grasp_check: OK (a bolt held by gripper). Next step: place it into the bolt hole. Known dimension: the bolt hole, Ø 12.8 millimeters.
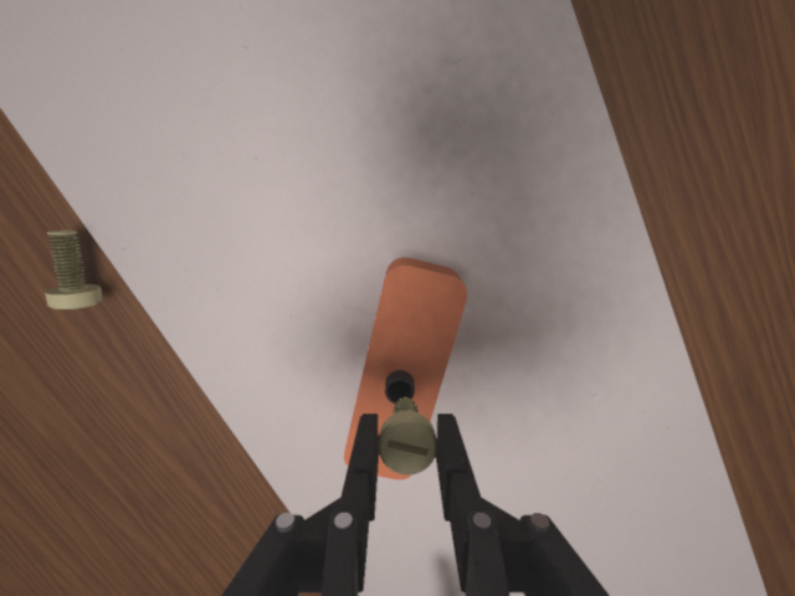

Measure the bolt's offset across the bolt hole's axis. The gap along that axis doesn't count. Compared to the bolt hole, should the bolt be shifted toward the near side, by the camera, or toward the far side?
Toward the near side, 3 mm.
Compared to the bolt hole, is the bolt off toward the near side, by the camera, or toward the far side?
Toward the far side, 3 mm.
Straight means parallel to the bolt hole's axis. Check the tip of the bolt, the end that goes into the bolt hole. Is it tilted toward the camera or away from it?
Away from it
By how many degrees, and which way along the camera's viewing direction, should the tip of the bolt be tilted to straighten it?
11° toward the camera
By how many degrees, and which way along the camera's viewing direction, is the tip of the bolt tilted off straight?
11° away from the camera
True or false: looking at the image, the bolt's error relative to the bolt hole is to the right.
True
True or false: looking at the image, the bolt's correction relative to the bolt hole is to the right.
False
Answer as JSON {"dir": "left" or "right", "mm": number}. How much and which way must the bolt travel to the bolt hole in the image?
{"dir": "left", "mm": 3}
